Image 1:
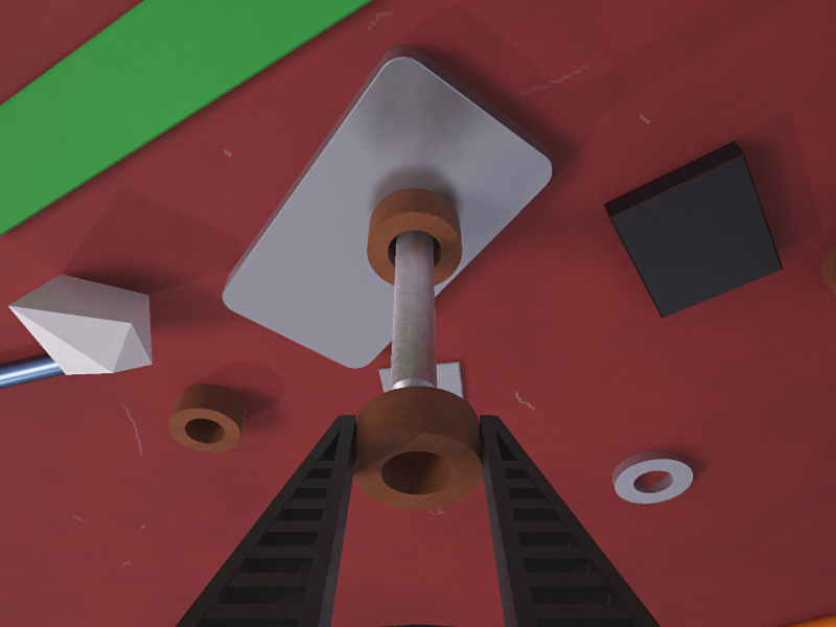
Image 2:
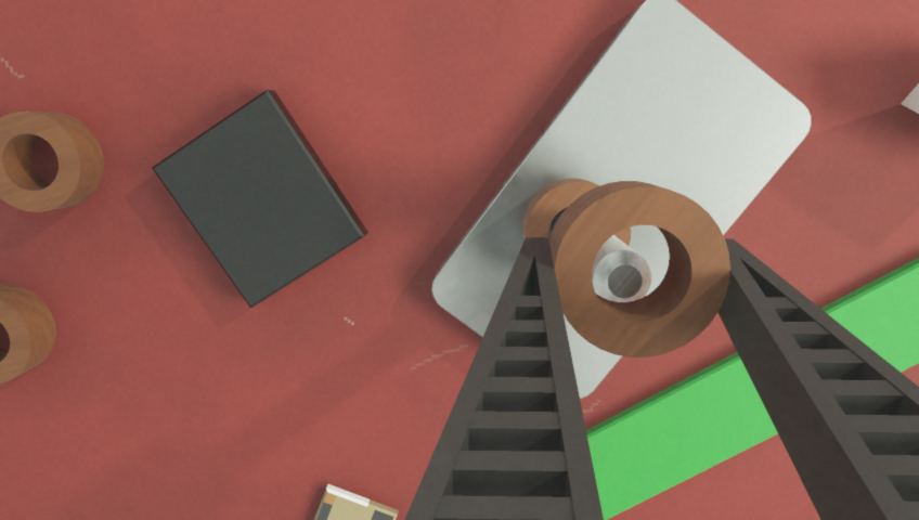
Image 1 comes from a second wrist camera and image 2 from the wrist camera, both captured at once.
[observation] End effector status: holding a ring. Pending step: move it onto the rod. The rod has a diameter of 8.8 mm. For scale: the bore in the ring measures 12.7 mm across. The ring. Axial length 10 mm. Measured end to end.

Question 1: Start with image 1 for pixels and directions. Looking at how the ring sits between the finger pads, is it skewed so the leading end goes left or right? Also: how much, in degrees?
0 degrees
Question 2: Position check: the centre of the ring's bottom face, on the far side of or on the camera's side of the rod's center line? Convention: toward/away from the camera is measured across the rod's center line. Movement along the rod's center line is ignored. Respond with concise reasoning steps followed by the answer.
Image 1: leading end at (417, 425), rod at (413, 402)
Image 2: leading end at (624, 259), rod at (625, 281)
Let g be the gap along the axis, d the offset away from image 1's camera, and s the offset to the right in image 1
s ≈ 0.8 mm
In image 1 it looks 4.3 mm out along the axis: 0.76 g + 0.65 d = 4.3
In image 2 it looks -2.4 mm out along the axis: 0.3 g - 0.67 d - 0.68 s = -2.4
Solving: g = 2.4 mm, d = 3.8 mm
=> Far side
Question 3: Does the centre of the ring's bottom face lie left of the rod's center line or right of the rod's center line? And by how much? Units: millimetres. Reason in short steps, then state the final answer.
Leading end at (417, 425), rod at (413, 402)
Gap along the axis ≈ 2.3 mm
Pushed straight on, it lands at (417, 416)
Its miss has a component of 4.4 px right
Scale that way ≈ 5.43 px/mm
Offset = 4.4 / 5.43 = 0.8 mm
=> 0.8 mm right
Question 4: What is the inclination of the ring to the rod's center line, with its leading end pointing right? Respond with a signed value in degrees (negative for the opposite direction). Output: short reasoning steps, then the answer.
Leading end at (417, 425)
10 mm back along its center line: (417, 471)
If it were straight, that would be at (417, 471)
The difference has a component of 0.0 px left
At about 5.81 px/mm, that's 0.0 / 5.81 = 0.0 mm
Its tail end leans asin(0.0 / 10) = 0° that way
=> 0
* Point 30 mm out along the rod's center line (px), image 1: (412, 556)
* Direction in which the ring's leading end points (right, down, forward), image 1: [0.00, -0.66, 0.75]
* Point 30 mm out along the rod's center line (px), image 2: (687, 345)
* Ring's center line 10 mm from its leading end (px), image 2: (641, 273)
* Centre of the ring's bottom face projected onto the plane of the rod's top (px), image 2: (620, 256)
